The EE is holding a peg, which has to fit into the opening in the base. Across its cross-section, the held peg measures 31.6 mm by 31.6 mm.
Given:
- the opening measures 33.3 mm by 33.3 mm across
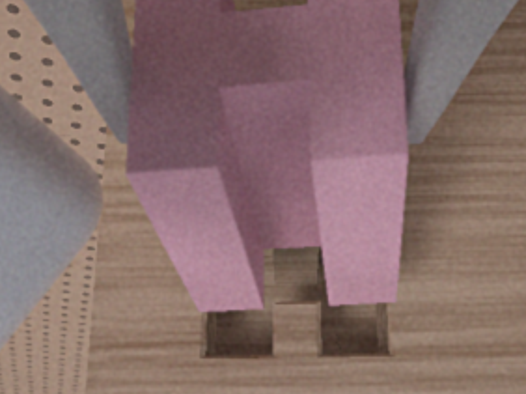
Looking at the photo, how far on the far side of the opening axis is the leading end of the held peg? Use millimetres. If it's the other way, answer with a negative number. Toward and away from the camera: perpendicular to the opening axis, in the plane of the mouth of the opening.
0.3
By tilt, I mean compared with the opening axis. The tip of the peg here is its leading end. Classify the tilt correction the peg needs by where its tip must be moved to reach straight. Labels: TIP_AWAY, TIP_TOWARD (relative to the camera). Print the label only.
TIP_TOWARD
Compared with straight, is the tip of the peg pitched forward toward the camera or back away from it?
The tip is pitched back away from the camera.
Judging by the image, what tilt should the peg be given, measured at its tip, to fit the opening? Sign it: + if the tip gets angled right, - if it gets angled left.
-5°
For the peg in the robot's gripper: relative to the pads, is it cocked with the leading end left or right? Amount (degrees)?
Right, 7°
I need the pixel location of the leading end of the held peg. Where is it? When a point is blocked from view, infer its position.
[295, 218]
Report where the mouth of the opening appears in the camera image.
[296, 269]
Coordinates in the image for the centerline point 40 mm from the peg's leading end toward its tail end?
[264, 49]
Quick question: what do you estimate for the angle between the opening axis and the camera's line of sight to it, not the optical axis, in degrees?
28°
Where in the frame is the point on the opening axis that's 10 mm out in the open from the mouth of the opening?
[296, 242]
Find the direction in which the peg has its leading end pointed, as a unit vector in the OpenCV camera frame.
[0.12, 0.29, 0.95]
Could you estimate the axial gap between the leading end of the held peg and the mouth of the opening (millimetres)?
17.5 mm
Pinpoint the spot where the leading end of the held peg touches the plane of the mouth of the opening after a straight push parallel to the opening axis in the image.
[294, 268]
